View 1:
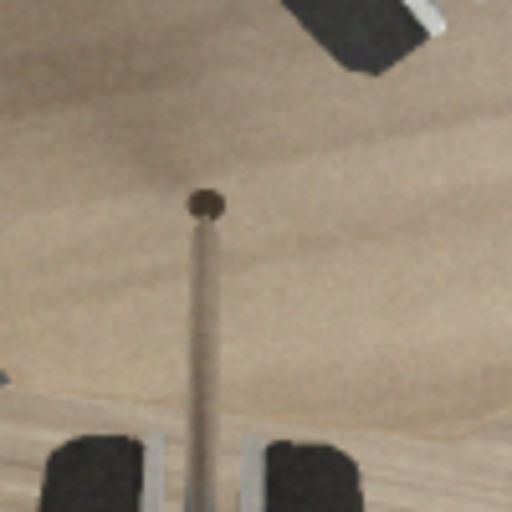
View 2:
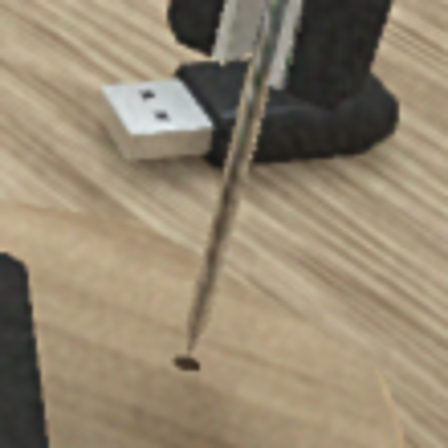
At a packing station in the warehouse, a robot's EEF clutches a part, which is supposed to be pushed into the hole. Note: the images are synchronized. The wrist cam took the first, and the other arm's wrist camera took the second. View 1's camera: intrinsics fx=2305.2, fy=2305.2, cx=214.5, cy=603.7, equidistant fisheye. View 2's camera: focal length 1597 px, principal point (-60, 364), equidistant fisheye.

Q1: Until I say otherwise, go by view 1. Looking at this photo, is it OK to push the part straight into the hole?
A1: Yes. It's lined up and straight, so slide it straight in.
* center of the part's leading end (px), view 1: (205, 213)
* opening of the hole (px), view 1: (206, 204)
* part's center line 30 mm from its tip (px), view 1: (200, 497)
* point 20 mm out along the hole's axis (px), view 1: (201, 378)
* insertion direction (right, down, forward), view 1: [0.01, -0.66, 0.75]
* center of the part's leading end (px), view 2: (189, 351)
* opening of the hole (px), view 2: (186, 363)
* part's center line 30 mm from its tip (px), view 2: (268, 40)
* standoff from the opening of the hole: 0.14 cm
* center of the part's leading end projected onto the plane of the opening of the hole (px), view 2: (185, 364)
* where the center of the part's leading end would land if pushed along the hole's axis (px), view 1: (206, 202)
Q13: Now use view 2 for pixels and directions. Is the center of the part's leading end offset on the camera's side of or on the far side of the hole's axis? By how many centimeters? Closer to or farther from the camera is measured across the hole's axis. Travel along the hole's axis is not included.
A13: camera's side, 0.02 cm
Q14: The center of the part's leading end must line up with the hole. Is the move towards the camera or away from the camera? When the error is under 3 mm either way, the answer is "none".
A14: none
